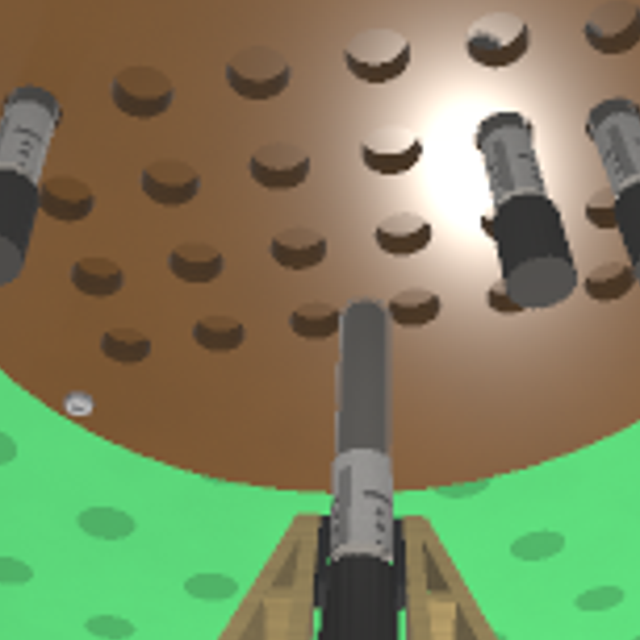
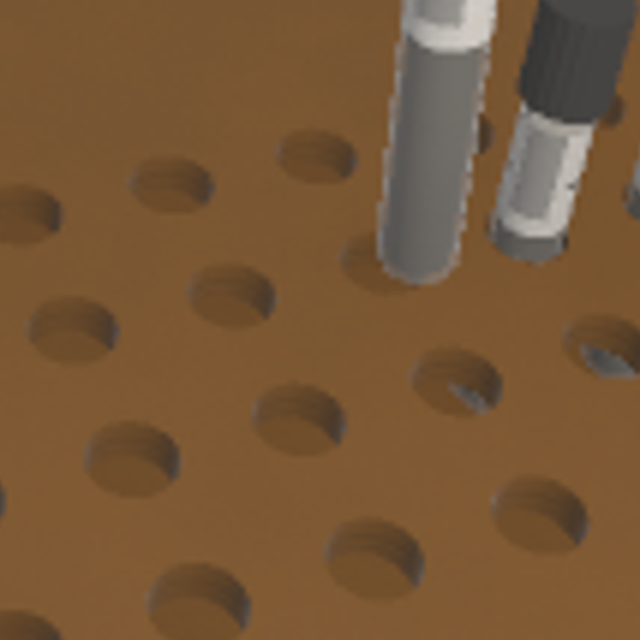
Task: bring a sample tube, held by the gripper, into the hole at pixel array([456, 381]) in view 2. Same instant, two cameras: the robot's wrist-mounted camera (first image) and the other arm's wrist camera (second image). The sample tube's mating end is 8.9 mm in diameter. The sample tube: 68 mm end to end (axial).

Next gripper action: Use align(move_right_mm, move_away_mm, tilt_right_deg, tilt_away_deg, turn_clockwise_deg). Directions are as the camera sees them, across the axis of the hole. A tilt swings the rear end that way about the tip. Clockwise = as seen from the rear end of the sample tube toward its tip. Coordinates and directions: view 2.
align(7.6, 3.5, 4, 2, 0)
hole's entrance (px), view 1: (403, 234)
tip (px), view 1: (365, 312)
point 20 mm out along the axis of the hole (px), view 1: (413, 309)
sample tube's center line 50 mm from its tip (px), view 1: (360, 558)
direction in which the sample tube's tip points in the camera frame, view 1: [0.00, -0.70, 0.72]
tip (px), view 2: (416, 257)
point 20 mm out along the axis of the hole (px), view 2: (488, 259)
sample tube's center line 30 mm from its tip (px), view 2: (444, 47)
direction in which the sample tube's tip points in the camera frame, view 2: [-0.02, 0.78, 0.63]
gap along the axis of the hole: 20.9 mm
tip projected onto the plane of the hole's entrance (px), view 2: (386, 386)
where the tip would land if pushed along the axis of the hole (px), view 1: (359, 233)

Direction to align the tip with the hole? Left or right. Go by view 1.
right

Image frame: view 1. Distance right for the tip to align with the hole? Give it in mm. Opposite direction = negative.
+8.2
